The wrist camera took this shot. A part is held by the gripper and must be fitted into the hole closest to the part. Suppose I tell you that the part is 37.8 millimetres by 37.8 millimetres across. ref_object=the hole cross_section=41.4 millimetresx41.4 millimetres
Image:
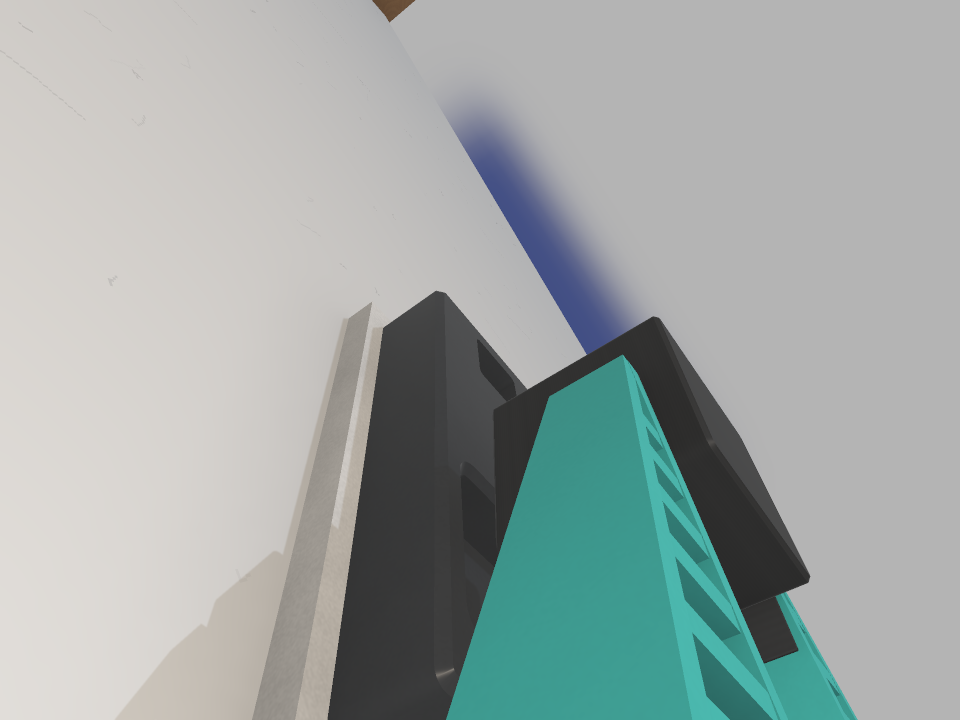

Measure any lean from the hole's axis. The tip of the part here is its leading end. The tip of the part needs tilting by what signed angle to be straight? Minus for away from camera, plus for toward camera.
+3°

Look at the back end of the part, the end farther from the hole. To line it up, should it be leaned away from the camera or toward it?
Away

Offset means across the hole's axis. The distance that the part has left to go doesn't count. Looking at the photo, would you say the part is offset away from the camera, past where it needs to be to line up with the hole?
No

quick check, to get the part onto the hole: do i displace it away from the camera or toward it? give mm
away from the camera, 8 mm
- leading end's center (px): x=549, y=529
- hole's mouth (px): x=529, y=590
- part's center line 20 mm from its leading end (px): x=640, y=483
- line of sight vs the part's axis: 69°
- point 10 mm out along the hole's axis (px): x=570, y=568
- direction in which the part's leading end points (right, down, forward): [-0.80, 0.50, 0.33]
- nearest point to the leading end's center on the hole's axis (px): x=580, y=563
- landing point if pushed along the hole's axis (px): x=497, y=557
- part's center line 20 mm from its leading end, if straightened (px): x=639, y=479
